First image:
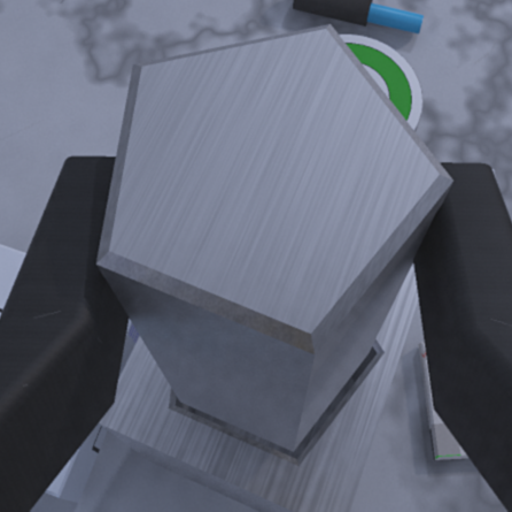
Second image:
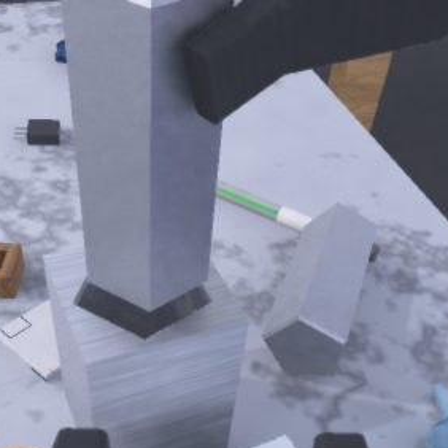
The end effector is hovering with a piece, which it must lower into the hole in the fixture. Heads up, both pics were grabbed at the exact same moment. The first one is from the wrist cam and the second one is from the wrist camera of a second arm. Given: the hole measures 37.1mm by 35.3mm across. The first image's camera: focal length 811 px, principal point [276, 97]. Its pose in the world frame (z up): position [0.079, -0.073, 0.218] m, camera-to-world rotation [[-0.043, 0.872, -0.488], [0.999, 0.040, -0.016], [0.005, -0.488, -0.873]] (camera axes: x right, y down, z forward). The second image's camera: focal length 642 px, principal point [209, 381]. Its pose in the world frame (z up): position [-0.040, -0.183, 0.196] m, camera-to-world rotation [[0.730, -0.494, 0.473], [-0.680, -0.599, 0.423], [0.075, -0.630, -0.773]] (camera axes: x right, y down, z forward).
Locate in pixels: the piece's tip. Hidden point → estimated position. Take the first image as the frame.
[268, 347]

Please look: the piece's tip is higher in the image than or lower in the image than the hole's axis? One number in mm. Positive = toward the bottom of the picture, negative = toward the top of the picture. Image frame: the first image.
2

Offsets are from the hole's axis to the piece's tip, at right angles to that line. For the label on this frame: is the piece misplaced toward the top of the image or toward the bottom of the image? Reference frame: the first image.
Bottom

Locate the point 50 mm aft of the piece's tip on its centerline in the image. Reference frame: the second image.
[147, 100]

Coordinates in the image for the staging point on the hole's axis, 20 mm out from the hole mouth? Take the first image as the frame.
[269, 316]

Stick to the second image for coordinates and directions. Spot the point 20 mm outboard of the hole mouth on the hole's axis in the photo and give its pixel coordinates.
[142, 230]

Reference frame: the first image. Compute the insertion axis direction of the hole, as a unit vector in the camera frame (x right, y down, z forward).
[-0.01, 0.49, 0.87]

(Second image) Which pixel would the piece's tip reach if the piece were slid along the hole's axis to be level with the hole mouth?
[147, 284]

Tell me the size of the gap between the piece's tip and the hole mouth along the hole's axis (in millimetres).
5 mm

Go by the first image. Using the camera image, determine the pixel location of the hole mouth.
[269, 344]

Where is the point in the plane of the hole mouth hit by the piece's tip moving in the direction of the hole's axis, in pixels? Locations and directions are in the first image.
[268, 353]

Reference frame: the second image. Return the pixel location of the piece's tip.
[147, 271]

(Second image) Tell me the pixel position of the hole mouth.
[142, 287]

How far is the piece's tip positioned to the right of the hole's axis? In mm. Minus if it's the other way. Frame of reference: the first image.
0
